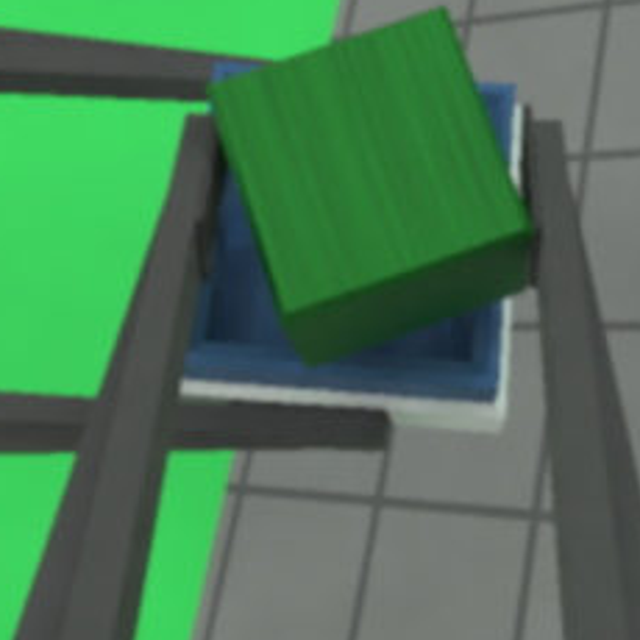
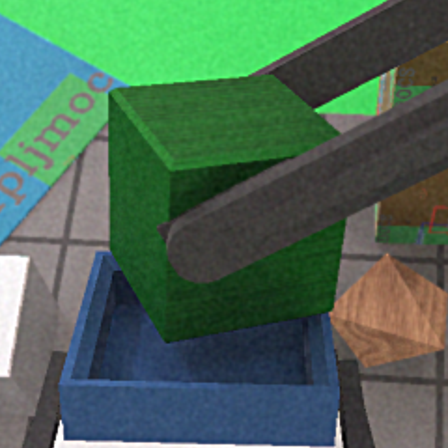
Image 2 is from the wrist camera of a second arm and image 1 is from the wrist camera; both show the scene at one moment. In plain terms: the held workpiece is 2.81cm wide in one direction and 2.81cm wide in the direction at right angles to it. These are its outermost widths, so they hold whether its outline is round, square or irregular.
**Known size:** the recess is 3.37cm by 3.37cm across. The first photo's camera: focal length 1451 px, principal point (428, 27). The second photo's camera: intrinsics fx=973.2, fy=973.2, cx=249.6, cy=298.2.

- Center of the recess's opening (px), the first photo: (350, 218)
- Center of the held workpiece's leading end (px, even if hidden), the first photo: (381, 226)
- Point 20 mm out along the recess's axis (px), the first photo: (345, 167)
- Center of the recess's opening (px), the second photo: (205, 313)
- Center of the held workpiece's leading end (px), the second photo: (217, 283)
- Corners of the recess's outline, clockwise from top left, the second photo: (113, 260), (303, 265), (314, 377), (86, 371)
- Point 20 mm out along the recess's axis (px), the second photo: (206, 201)
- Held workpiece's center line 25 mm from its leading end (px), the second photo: (226, 143)
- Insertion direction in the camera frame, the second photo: [-0.03, 0.85, 0.52]
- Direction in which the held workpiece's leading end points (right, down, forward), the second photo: [-0.08, 0.83, 0.55]
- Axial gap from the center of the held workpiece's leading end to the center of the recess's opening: 3.3 mm
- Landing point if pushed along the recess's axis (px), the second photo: (216, 300)
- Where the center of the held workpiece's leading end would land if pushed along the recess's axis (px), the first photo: (381, 233)

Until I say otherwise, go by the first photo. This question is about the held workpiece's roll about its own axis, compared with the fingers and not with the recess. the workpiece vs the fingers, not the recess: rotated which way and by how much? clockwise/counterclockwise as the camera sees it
counterclockwise, 20.3°

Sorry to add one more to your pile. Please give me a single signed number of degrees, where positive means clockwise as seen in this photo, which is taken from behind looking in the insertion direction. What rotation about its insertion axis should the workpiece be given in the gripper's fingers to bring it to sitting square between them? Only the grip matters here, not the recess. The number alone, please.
20.3

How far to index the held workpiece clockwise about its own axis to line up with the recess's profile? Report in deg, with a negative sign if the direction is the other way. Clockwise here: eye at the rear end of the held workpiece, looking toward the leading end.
23.6

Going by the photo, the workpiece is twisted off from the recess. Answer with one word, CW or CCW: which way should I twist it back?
CW

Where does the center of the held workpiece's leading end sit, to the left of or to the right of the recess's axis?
Right

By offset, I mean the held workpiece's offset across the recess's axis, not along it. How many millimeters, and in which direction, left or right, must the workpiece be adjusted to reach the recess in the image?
3.8 mm, left

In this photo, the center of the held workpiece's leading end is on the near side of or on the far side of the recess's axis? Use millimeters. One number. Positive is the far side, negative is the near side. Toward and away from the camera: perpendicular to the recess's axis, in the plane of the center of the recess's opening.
-2.4

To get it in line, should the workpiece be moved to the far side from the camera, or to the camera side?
To the far side from the camera, 2.4 mm.

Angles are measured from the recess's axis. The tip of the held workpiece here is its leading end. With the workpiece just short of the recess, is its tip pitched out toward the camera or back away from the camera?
Back away from the camera

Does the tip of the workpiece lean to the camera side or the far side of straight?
It leans to the far side, by 2.0°.

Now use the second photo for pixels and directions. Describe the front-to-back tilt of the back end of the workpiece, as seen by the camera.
Leaning toward the camera

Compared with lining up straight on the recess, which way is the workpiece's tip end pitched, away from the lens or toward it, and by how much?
Away from the lens, 2.3°
